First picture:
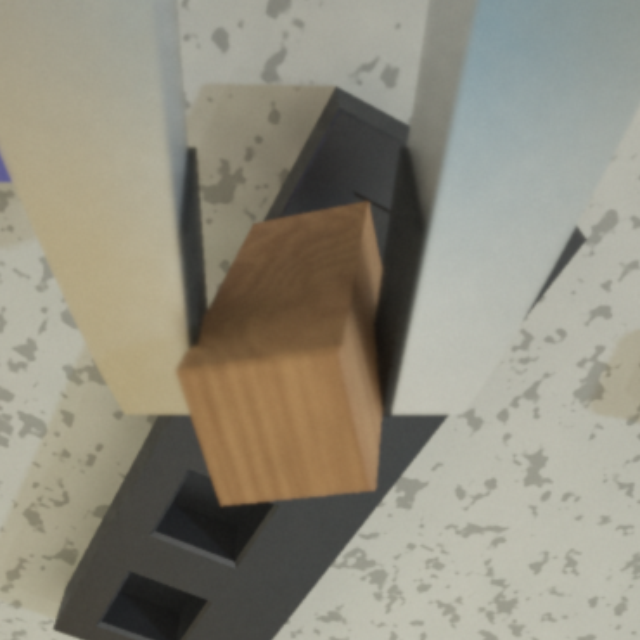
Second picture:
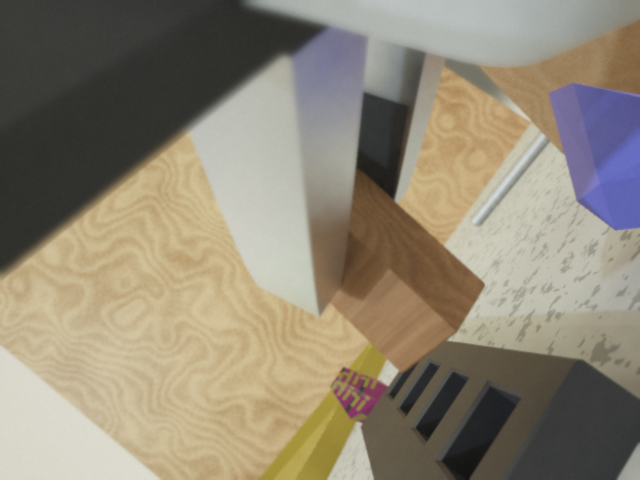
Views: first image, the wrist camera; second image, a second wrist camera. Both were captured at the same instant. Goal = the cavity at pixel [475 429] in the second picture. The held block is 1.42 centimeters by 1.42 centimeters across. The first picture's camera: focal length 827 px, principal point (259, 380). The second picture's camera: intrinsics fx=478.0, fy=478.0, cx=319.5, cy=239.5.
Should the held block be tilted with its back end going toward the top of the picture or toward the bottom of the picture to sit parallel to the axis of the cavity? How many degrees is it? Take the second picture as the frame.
8° down
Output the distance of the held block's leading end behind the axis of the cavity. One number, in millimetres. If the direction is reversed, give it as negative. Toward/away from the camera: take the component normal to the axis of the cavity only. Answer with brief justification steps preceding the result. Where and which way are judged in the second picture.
The second picture: tip at (445, 329), cavity at (475, 429)
The first picture: tip at (322, 266), cavity at (374, 269)
Let g be the gap along the axis, d the offset away from the second picture's camera, and s the offset downward in the second picture
s ≈ -10.2 mm
In the second picture it looks 11.7 mm out along the axis: 0.95 g + 0.32 d + 0.02 s = 11.7
In the first picture it looks -6.2 mm across the axis (right is positive): -0.69 d + 0.72 s = -6.2
Solving: g = 13.1 mm, d = -1.7 mm
So: -1.7
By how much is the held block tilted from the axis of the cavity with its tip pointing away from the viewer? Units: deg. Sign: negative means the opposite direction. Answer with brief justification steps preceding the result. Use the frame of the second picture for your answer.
If it were straight, the held block would be seen about 79° from end-on
It's seen about 81° from end-on
Its back end leans 81 - 79 = 2° away from the viewer, so its tip points toward the viewer
So: -2
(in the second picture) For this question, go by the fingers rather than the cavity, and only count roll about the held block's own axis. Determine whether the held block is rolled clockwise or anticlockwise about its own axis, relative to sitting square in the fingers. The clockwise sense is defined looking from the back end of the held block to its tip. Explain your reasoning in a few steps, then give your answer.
Across its tip, its midline runs from (421, 348) to (471, 308)
Square in the fingers, that would run from (425, 342) to (467, 315)
So it's rolled about 14° anticlockwise
So: Anticlockwise
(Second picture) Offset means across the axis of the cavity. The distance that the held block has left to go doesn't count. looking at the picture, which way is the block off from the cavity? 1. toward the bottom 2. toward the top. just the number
2
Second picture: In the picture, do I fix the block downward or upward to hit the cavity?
Fix it downward in the picture.
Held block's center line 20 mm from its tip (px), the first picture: (302, 338)
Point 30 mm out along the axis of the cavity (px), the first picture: (396, 386)
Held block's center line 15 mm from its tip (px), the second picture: (377, 265)
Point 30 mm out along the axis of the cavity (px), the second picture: (325, 318)
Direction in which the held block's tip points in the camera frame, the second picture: [0.71, 0.68, -0.15]
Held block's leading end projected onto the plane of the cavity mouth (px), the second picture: (514, 379)
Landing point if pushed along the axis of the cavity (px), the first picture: (320, 224)
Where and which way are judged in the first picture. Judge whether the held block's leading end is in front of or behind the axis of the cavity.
In front
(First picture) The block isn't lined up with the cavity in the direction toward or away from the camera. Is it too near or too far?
Too near
